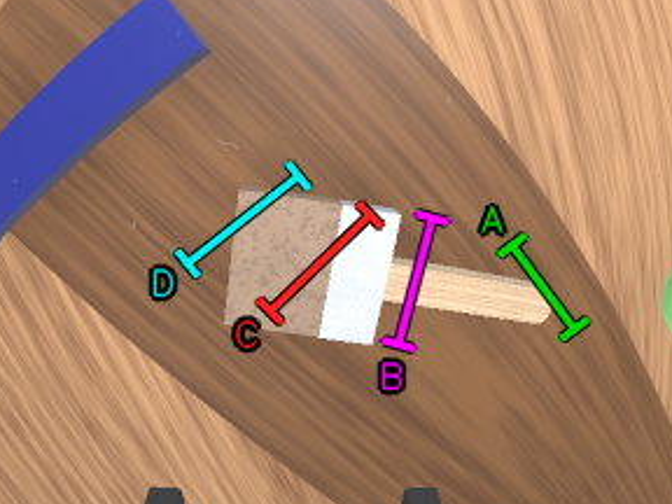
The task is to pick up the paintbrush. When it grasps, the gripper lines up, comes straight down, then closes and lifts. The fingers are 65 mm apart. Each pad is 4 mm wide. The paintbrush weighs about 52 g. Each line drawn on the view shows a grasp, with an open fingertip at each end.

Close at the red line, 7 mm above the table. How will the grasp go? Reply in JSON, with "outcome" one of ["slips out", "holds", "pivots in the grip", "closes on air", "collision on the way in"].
{"outcome": "collision on the way in"}
